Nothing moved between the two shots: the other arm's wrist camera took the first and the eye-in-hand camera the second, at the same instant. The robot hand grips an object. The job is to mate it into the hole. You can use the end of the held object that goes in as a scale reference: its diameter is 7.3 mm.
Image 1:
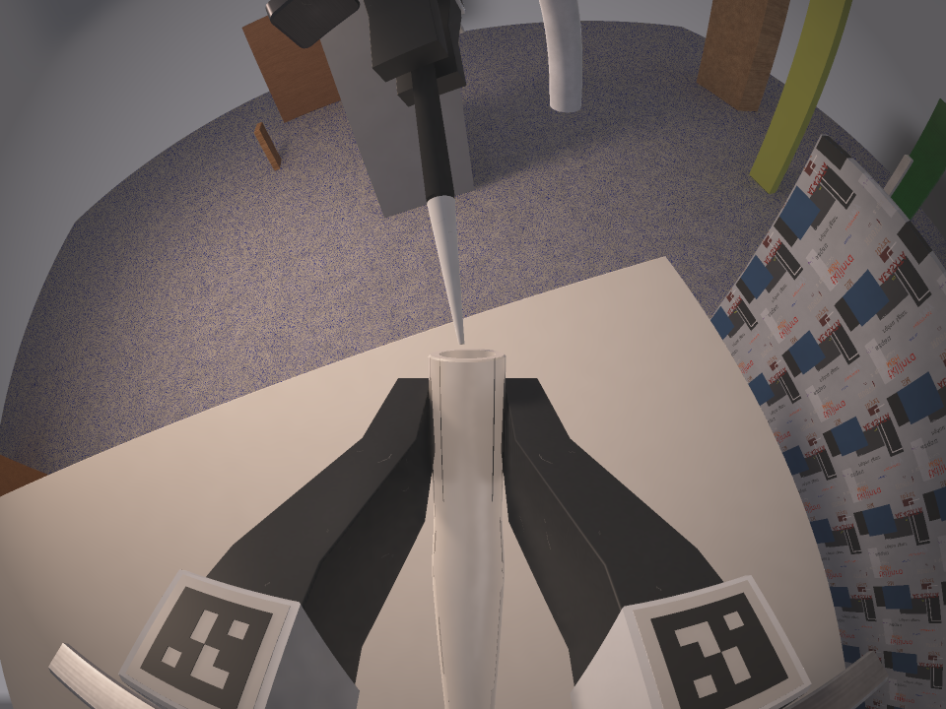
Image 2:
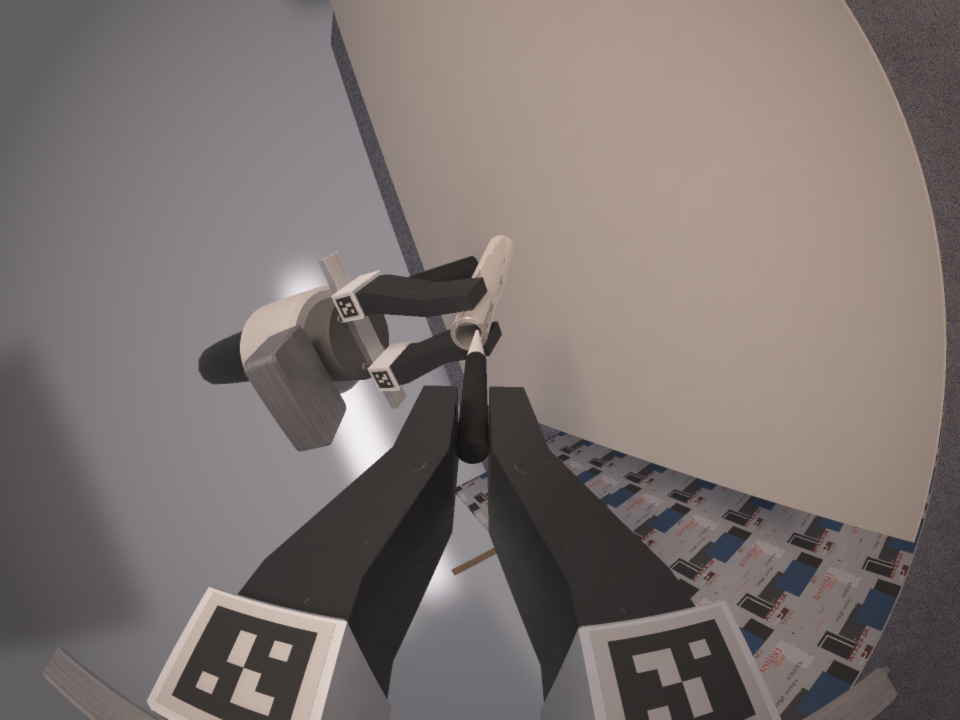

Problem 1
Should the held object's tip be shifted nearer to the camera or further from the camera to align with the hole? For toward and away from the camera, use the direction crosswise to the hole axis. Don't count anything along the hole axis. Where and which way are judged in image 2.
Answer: further
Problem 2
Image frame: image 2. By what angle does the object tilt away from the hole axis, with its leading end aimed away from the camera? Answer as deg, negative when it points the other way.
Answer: 14
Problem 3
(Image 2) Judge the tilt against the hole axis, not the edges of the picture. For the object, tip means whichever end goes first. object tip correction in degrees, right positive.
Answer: 4
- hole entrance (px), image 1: [467, 353]
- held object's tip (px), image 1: [461, 344]
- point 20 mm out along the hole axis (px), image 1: [467, 265]
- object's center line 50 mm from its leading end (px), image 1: [435, 162]
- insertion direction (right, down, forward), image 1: [0.00, 0.99, 0.15]
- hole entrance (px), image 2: [468, 334]
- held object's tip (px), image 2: [477, 331]
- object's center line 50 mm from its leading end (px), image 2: [475, 373]
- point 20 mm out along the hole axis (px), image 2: [460, 357]
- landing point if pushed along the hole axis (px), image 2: [477, 329]
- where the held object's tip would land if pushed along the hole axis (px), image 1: [461, 350]
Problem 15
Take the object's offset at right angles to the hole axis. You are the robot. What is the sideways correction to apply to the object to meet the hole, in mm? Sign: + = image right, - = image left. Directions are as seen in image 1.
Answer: +1.3 mm
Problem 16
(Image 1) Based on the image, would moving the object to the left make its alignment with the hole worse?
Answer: Yes
